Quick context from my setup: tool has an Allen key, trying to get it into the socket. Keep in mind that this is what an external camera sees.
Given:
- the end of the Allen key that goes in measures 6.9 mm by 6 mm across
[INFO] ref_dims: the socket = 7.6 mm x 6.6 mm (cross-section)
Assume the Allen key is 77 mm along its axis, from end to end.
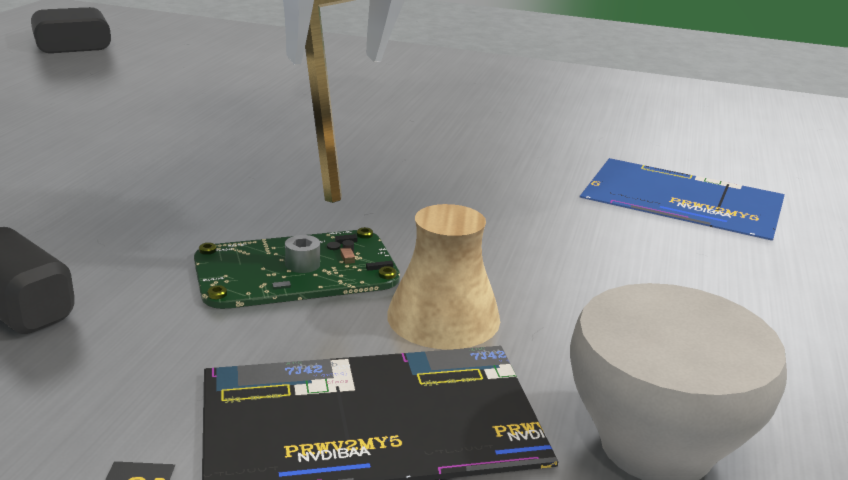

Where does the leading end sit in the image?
(333, 199)
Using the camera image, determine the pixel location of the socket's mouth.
(302, 242)
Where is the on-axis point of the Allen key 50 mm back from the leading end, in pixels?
(317, 67)
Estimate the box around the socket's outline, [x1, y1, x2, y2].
[292, 238, 312, 247]
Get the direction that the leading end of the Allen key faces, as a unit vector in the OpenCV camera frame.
[0.06, 0.87, 0.49]
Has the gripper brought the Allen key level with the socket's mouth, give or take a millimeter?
no
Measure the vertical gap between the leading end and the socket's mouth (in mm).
18 mm
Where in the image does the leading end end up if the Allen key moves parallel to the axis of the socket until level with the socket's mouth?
(333, 241)
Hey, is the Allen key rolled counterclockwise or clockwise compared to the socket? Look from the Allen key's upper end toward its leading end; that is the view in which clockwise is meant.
counterclockwise
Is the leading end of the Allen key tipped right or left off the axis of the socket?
right
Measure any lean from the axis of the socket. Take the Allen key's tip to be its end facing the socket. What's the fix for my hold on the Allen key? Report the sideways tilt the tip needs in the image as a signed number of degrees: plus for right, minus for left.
-6.5°
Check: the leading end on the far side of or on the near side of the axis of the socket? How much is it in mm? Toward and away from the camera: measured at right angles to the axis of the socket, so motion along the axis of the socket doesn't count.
far side, 1 mm
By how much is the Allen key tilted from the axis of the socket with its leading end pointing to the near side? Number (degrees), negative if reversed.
-1.5
